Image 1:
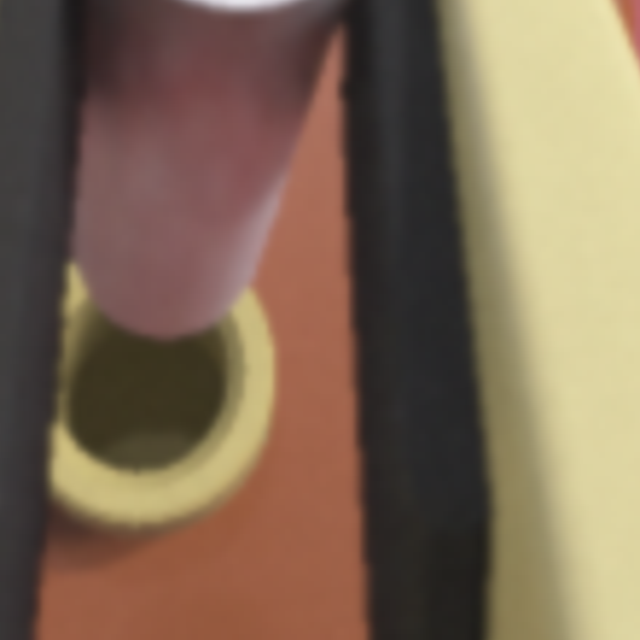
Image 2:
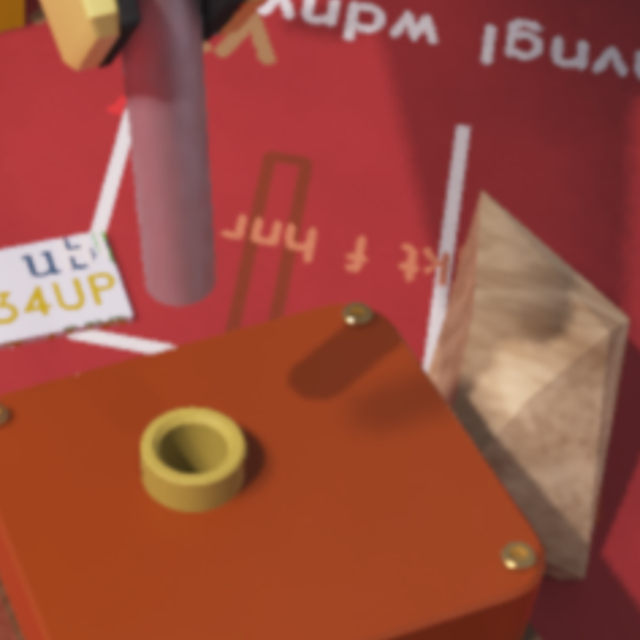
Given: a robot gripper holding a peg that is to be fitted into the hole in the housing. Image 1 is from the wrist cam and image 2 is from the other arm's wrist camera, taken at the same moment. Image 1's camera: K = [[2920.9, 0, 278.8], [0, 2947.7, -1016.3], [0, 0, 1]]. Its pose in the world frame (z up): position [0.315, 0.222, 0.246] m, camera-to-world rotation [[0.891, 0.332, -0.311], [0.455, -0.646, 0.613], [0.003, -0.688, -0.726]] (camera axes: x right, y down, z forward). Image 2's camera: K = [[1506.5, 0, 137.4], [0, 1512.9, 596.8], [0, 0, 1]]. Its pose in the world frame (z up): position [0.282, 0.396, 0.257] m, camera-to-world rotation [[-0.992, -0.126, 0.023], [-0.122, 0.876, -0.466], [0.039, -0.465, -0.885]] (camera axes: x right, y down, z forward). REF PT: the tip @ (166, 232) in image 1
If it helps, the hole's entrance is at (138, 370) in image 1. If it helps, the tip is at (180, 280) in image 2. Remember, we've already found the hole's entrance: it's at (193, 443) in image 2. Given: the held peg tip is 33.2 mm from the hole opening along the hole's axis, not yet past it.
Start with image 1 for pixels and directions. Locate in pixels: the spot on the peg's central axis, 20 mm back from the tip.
(184, 136)

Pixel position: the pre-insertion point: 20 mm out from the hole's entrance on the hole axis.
(124, 307)

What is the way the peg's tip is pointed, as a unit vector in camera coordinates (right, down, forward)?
[-0.07, 0.55, 0.83]

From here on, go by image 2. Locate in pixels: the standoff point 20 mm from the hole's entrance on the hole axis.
(194, 344)

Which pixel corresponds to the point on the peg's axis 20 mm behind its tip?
(170, 155)

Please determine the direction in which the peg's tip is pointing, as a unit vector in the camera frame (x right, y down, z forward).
[0.09, 0.58, 0.81]

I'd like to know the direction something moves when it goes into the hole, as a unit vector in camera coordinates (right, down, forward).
[0.02, 0.60, 0.80]

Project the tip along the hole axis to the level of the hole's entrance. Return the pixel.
(180, 453)

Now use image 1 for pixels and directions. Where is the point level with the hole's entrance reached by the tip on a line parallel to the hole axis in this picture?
(182, 349)

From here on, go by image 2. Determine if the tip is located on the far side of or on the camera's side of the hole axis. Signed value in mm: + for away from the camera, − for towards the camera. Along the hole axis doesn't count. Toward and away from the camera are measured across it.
-2.0

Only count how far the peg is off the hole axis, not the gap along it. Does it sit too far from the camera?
No.

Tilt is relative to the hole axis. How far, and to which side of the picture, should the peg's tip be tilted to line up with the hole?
4° to the left

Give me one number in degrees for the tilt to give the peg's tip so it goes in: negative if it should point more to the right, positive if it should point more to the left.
+4°

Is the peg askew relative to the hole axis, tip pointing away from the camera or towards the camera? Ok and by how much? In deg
1 deg away

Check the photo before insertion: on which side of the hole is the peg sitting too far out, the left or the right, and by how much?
The left, 1.9 mm

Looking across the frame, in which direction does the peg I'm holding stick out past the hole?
To the left.

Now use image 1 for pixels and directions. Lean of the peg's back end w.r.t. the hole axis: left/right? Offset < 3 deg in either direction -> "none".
Right

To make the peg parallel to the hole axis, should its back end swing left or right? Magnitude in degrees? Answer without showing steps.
4 deg left

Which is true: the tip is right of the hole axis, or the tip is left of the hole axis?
Right

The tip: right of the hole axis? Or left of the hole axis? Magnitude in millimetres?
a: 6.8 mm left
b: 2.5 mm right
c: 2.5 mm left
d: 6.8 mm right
b
